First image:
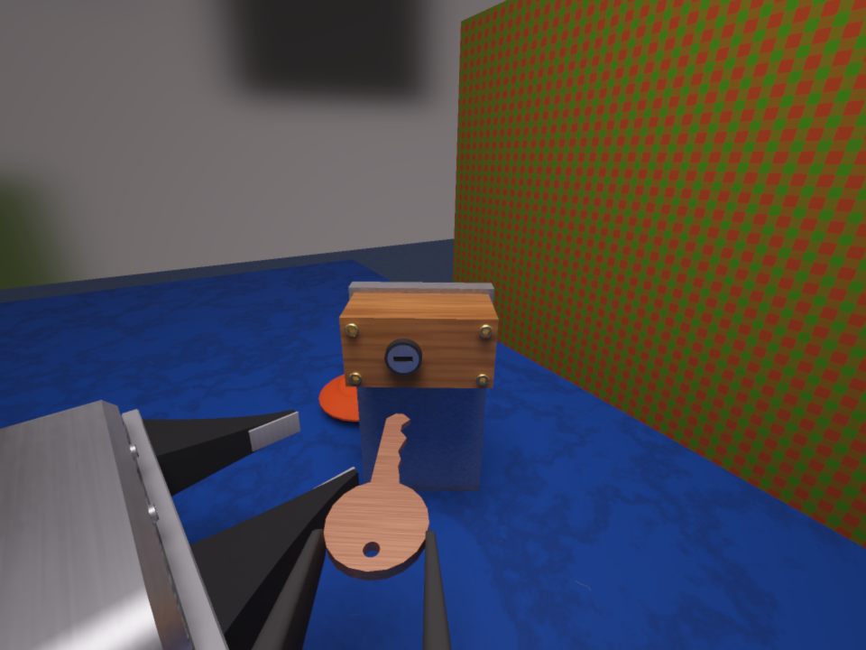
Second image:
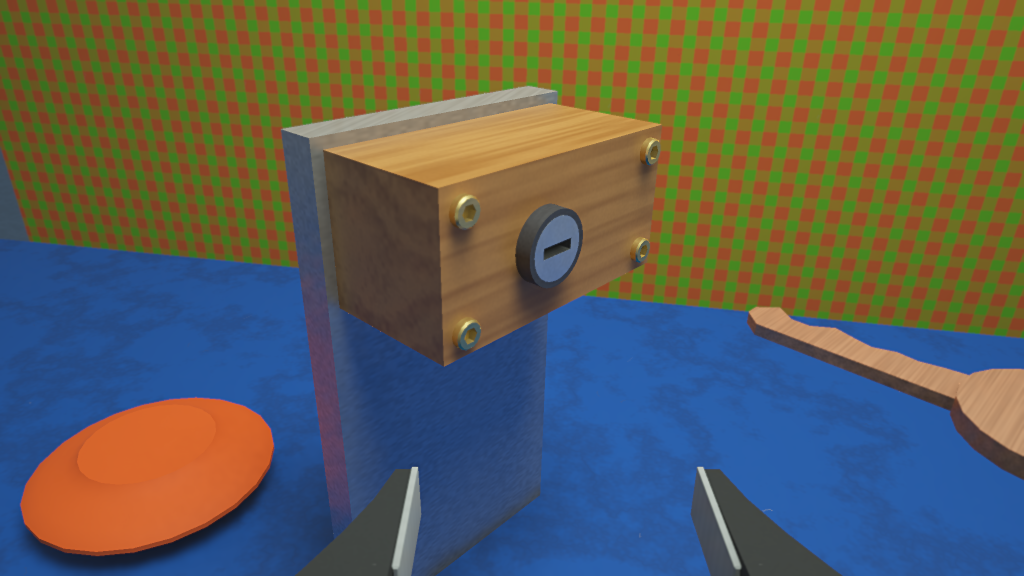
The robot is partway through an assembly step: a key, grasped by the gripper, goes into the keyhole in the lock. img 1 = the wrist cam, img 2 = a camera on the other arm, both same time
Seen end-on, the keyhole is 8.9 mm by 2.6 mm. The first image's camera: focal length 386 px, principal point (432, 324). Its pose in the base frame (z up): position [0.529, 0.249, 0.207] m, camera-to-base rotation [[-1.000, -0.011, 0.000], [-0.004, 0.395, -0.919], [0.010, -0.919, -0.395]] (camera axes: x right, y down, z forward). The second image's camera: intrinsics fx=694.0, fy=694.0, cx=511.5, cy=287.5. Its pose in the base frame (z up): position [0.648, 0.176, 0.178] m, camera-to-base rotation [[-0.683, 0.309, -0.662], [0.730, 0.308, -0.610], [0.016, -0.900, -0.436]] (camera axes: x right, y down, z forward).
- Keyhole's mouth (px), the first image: (403, 359)
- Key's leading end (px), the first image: (399, 416)
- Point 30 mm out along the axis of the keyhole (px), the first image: (397, 395)
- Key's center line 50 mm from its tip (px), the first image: (374, 542)
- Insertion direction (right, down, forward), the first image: [0.00, -0.39, 0.92]
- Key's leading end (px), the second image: (751, 314)
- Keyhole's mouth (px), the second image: (557, 248)
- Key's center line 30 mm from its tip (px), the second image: (940, 385)
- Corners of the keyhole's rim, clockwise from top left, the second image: (543, 248), (571, 237), (570, 248), (543, 260)
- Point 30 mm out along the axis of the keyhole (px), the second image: (684, 293)
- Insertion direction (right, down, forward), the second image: [-0.73, -0.31, 0.61]
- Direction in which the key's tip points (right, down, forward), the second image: [-0.70, -0.32, 0.64]
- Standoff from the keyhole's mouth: 42.2 mm
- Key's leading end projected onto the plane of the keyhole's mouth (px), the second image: (562, 248)
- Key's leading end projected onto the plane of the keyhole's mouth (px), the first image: (407, 360)
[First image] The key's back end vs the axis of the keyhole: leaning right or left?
Left
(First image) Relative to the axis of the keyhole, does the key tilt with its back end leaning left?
Yes
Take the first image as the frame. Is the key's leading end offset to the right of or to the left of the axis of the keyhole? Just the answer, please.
Right
